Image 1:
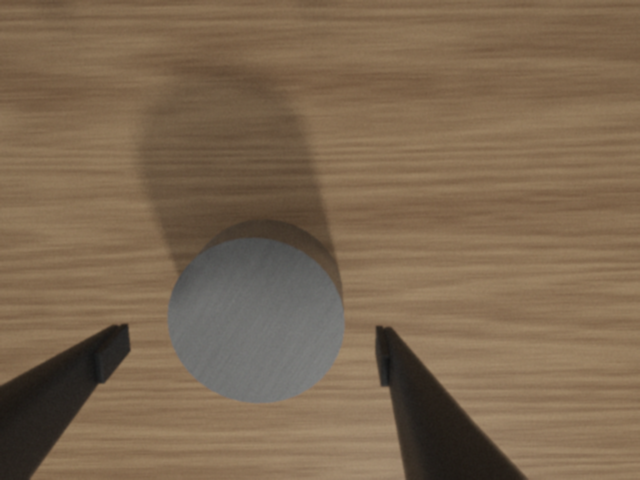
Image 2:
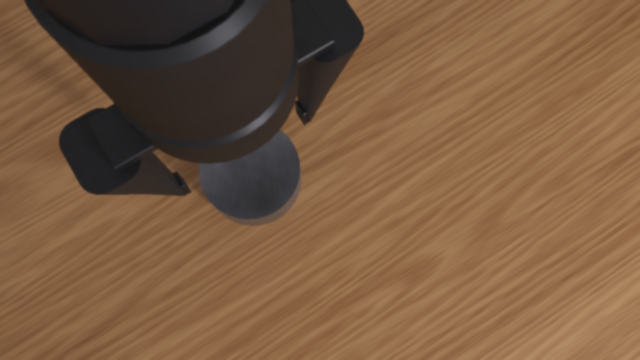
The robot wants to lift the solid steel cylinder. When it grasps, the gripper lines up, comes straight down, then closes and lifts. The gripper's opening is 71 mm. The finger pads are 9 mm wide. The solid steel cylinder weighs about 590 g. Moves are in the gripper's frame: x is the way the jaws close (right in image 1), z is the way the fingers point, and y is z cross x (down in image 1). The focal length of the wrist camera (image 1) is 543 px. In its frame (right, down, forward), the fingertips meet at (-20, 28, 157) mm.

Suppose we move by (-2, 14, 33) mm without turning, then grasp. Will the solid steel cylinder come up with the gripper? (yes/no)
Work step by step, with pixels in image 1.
Open fingertips: (161, 333) and (361, 335)
Their height above the table: 16 mm
Way in: clear.
The fingers overlap it by 12 mm from their tips.
Width at the pads: 57 mm
Once gripped, the pads press on it about 10° from head-on.
Weight: about 590 g
Center of mass: (261, 308), 9 mm horizontally from the middle of where it's gripped
The pads can hold that.
Answer: yes
